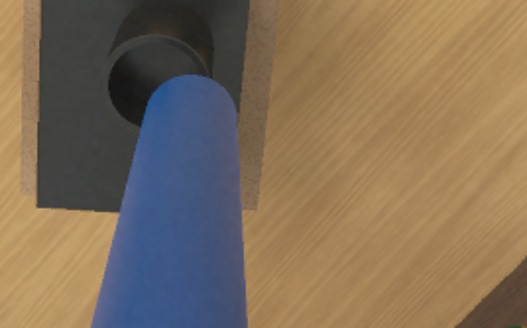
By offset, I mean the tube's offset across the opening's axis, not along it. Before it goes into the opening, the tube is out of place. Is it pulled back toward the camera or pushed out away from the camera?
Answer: Pulled back
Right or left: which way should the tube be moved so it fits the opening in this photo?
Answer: left
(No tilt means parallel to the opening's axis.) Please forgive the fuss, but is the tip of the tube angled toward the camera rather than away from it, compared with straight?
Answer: No
